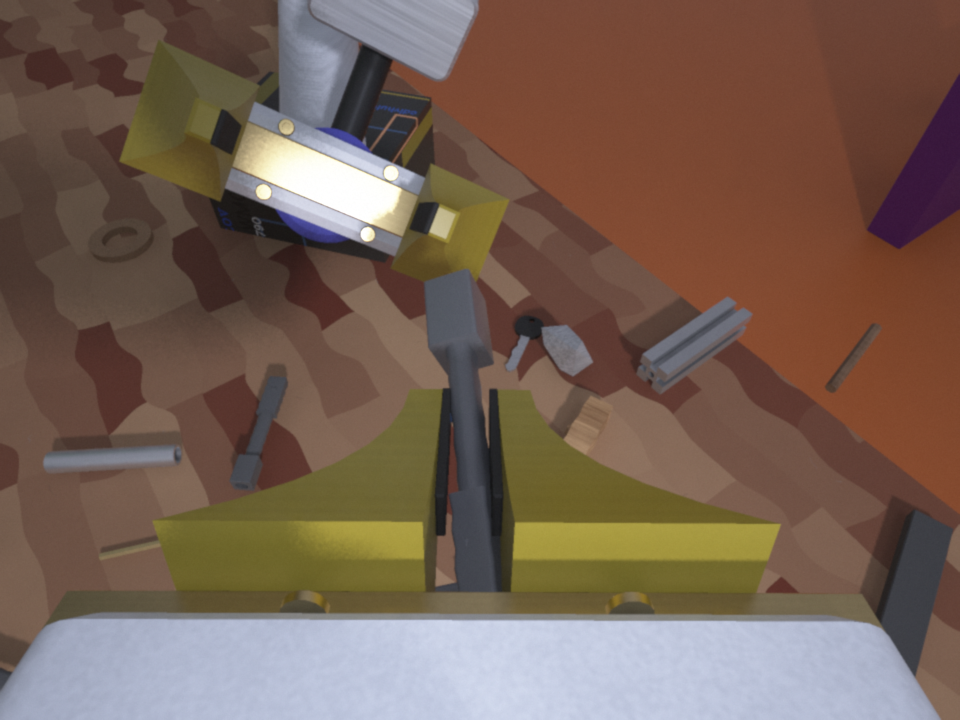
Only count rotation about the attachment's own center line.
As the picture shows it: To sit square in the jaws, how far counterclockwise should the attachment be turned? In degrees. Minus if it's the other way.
-20
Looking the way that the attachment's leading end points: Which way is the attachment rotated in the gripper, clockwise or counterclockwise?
Counterclockwise
